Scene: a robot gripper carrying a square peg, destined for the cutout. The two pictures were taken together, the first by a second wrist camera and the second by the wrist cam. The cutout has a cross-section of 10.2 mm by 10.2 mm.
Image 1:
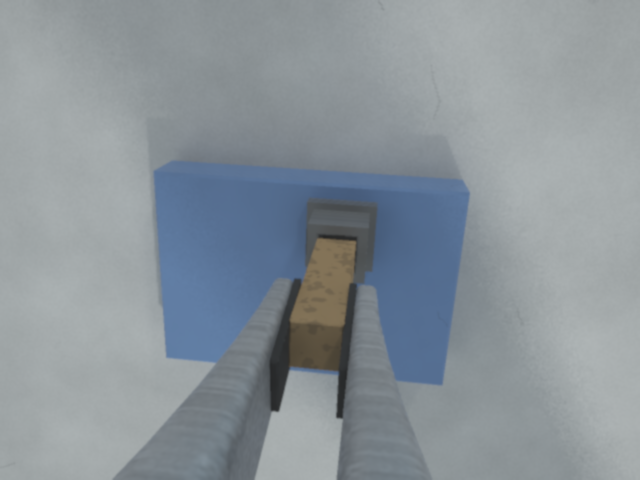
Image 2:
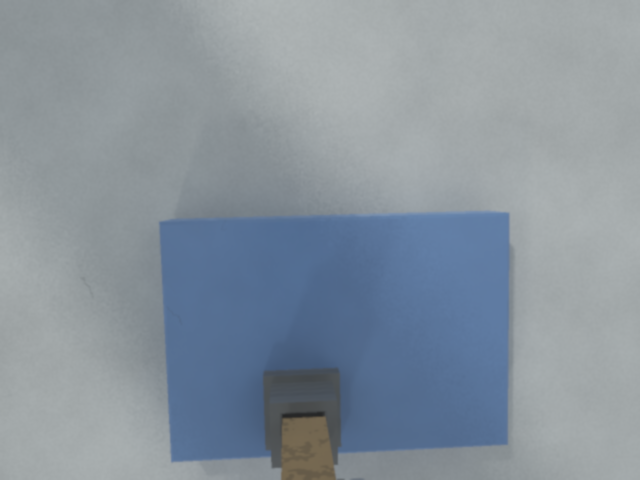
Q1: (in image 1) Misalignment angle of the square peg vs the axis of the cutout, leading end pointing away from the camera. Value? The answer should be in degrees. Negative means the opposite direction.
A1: 0.0

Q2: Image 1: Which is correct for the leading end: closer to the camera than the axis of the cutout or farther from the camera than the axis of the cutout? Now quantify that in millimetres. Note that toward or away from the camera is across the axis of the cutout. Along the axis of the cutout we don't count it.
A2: 0 mm
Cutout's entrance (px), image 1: [336, 254]
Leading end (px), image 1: [335, 257]
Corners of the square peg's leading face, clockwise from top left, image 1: [317, 237], [355, 240], [353, 276], [316, 273]
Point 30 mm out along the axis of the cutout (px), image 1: [324, 306]
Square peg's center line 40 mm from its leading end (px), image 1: [318, 335]
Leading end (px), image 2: [304, 437]
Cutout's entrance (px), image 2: [304, 434]
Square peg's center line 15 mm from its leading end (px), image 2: [306, 471]
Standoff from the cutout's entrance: 2 mm
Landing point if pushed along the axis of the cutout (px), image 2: [304, 434]
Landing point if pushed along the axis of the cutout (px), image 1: [336, 254]
